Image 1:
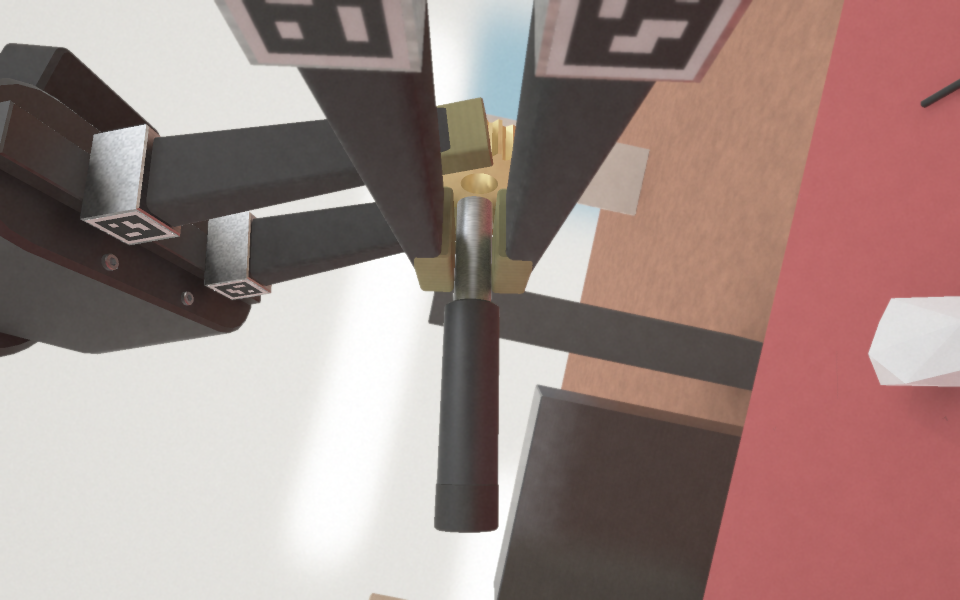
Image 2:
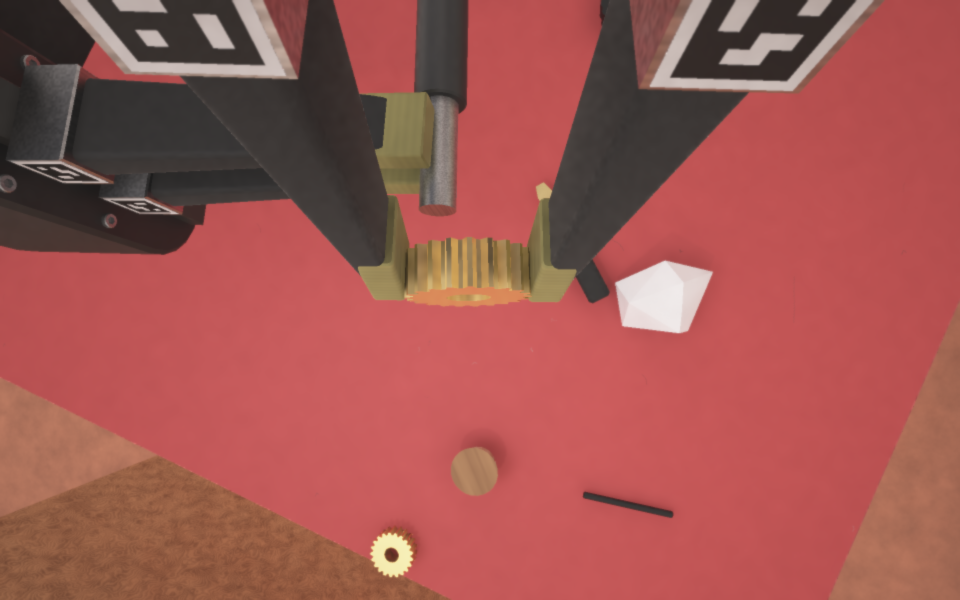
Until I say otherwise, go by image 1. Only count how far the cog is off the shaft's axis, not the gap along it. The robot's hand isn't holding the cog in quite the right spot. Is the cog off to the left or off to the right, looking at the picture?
It's off to the right.
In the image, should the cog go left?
Yes
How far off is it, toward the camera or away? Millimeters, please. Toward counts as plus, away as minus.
-8 mm
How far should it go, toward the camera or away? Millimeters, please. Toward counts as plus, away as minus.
+8 mm
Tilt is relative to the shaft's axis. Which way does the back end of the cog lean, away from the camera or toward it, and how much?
Away from the camera, 2 degrees.
